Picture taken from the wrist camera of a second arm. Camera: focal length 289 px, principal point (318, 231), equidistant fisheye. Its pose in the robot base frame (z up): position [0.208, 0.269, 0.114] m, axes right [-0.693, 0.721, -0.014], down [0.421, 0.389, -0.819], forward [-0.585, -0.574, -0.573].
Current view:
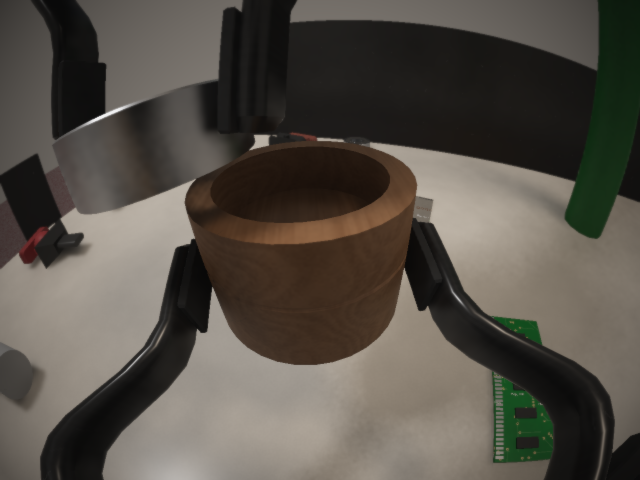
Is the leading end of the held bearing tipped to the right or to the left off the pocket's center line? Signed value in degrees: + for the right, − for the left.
4
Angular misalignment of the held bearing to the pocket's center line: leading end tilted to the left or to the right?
Right
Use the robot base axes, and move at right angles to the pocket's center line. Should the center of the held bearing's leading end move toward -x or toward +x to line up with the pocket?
-x
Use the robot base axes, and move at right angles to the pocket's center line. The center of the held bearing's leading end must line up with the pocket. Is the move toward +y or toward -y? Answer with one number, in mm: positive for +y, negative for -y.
10.7
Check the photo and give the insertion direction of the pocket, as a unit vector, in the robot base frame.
[-0.02, 0.02, -1.00]
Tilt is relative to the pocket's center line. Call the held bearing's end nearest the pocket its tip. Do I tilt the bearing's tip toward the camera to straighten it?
No.
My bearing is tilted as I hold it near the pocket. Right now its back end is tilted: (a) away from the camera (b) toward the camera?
a
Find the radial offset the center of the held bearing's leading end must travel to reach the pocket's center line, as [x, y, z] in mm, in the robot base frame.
[-20.8, 10.7, 0.6]
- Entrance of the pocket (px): (299, 174)
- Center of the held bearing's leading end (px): (163, 166)
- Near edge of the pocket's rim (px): (331, 217)
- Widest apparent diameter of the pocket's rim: 179 px
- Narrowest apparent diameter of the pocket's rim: 75 px
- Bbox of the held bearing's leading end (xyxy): [78, 135, 255, 214]
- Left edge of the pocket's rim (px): (210, 192)
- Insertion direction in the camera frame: [0.04, 0.82, 0.57]
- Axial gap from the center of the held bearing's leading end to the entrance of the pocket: 6.6 mm
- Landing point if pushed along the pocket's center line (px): (173, 200)
